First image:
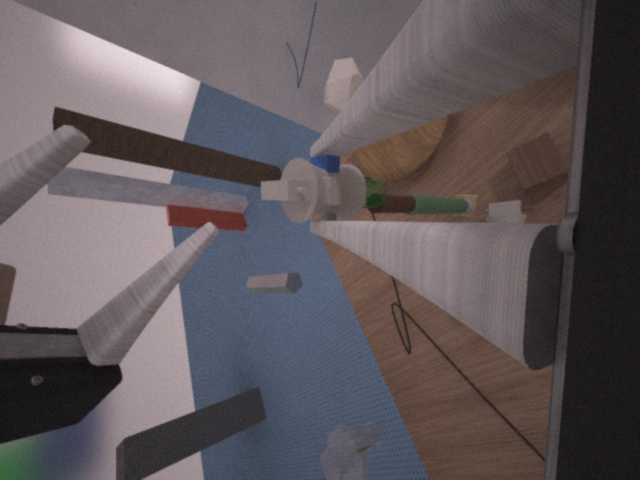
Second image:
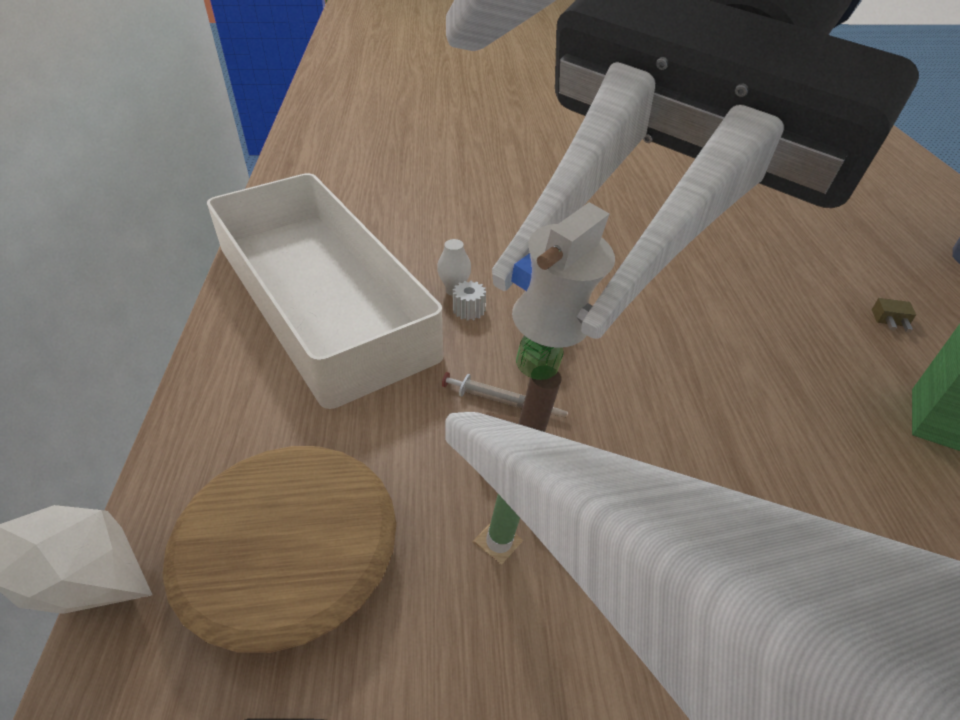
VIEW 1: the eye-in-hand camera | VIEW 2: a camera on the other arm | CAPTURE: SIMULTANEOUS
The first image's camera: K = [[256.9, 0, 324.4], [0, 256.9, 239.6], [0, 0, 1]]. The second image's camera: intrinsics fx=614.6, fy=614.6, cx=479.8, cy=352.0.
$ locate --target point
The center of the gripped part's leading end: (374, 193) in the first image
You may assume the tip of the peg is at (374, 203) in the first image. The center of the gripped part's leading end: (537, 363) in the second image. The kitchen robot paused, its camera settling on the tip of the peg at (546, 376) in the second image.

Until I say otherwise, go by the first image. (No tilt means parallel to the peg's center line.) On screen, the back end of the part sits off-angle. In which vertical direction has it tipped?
Down
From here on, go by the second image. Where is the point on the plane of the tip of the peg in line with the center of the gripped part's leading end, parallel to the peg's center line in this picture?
(536, 366)
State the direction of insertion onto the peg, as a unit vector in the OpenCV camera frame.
[-0.11, 0.67, 0.73]
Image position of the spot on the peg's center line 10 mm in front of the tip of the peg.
(550, 360)
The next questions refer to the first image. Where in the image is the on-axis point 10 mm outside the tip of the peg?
(364, 203)
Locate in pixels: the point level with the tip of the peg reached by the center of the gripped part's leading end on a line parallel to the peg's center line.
(377, 193)
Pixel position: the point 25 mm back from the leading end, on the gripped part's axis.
(347, 192)
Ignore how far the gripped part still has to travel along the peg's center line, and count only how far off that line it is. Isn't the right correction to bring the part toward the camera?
No
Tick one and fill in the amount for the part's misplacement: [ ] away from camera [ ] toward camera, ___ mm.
Toward camera, 1.4 mm
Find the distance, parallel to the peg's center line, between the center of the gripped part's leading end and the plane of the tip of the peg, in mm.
2.1 mm
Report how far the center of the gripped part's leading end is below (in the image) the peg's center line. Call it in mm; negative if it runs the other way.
-6.3
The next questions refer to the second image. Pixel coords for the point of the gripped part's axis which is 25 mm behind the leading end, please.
(550, 321)
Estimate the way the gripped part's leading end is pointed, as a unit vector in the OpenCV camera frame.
[-0.13, 0.66, 0.74]
